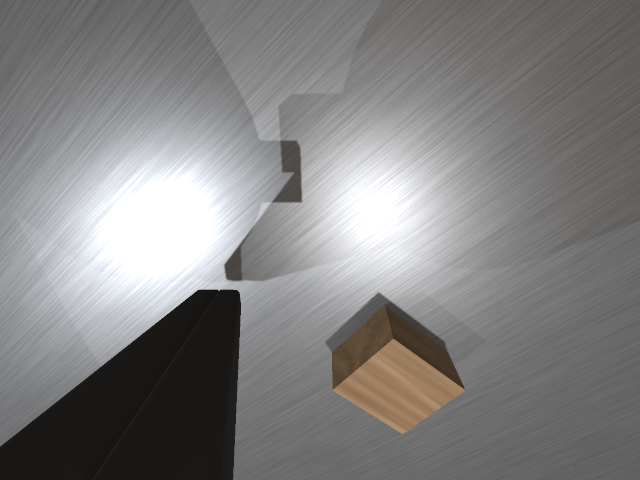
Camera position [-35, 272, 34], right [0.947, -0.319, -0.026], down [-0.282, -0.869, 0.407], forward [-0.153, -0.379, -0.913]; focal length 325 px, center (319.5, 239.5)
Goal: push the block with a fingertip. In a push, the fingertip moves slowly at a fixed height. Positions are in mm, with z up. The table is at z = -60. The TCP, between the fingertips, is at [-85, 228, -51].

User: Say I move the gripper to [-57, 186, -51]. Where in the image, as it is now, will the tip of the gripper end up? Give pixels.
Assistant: [346, 372]

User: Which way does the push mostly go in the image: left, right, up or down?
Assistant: right

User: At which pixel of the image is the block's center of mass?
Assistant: [393, 369]

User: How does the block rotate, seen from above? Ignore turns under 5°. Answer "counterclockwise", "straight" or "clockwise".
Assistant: counterclockwise
